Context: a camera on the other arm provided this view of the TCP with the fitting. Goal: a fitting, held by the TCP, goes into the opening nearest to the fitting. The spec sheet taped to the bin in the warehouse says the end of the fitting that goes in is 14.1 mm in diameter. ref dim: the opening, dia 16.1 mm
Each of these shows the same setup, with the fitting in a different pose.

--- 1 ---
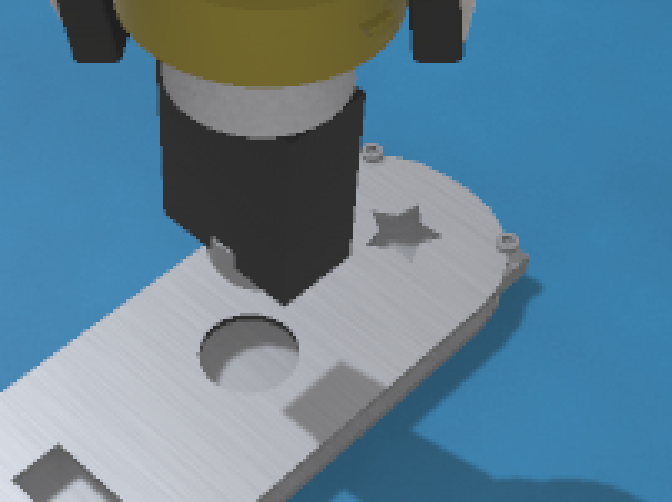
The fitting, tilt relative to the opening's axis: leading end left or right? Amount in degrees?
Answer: 2° left

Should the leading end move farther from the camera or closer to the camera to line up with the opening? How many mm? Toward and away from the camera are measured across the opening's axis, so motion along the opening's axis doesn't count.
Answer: 2.5 mm farther

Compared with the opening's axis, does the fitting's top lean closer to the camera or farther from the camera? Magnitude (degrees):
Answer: 1° closer

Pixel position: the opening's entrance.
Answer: (249, 352)

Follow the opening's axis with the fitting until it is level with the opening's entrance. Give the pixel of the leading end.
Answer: (259, 364)

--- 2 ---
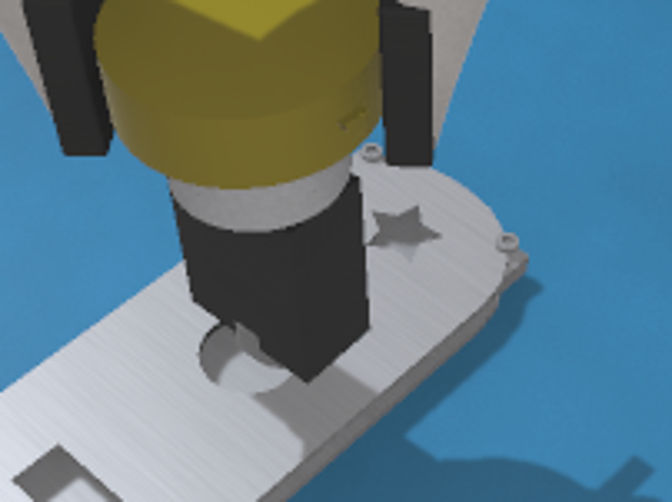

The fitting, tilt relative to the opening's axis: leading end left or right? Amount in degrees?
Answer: 4° right

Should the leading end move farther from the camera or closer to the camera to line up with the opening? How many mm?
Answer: 5.9 mm farther

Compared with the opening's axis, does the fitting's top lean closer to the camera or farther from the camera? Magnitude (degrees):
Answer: 1° farther

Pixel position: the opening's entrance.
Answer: (249, 352)

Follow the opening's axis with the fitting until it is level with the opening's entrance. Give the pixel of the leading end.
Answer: (283, 381)
